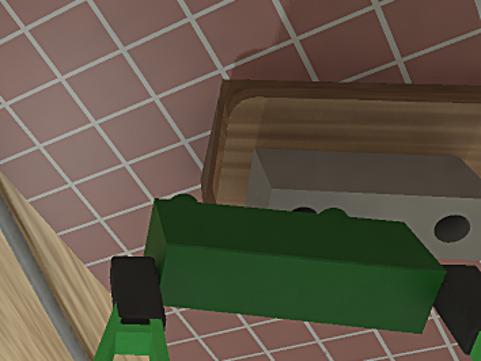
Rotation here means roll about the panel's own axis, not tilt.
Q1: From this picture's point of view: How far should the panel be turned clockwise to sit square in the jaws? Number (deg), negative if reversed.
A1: -5
